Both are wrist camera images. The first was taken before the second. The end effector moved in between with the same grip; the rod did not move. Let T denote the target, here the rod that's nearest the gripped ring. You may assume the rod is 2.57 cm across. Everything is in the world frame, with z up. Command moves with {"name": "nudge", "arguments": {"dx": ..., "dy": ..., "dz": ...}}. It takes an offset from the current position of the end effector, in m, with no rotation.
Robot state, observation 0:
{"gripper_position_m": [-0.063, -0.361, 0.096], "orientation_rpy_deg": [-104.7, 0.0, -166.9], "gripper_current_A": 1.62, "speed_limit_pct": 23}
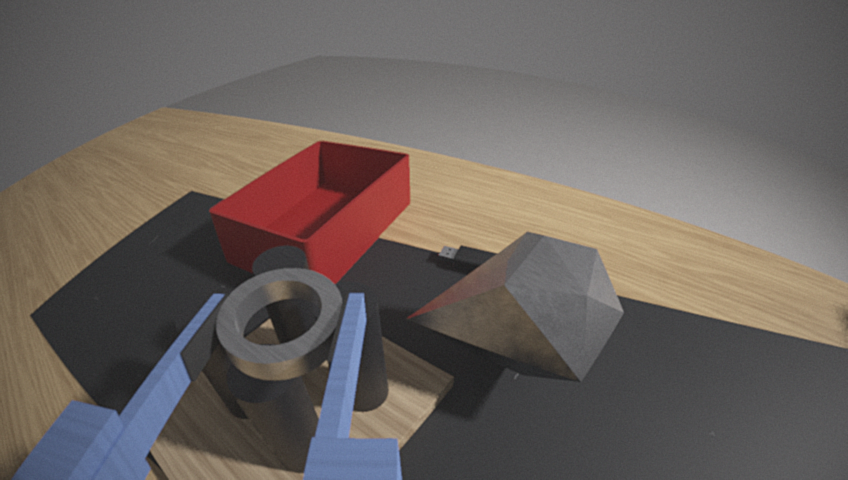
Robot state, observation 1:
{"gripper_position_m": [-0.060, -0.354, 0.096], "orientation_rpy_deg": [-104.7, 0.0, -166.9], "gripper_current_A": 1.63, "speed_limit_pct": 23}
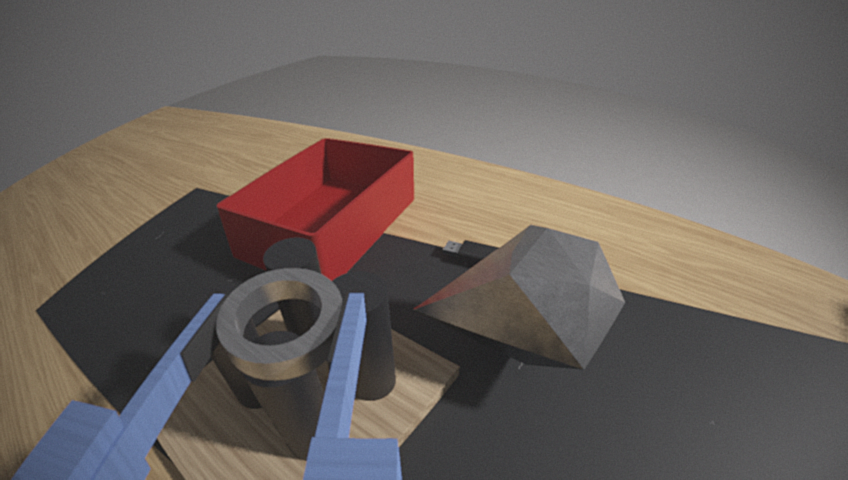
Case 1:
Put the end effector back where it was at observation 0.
{"name": "nudge", "arguments": {"dx": -0.003, "dy": -0.007, "dz": 0.000}}
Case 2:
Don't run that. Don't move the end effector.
{"name": "nudge", "arguments": {"dx": 0.000, "dy": 0.000, "dz": 0.000}}
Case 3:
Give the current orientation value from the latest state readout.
[-104.7, 0.0, -166.9]
